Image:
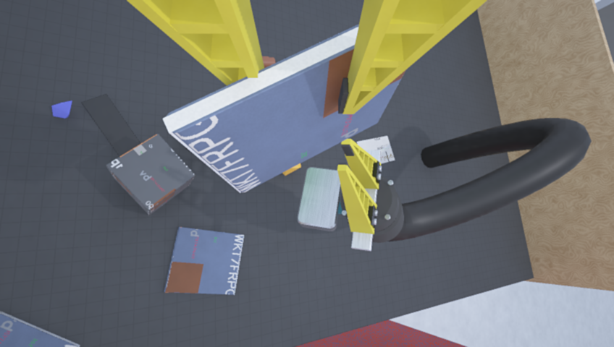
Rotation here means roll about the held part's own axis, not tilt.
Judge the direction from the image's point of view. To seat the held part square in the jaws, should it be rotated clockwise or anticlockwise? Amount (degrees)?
Clockwise, 29°
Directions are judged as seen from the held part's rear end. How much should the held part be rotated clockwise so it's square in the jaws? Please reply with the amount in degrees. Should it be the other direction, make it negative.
+29
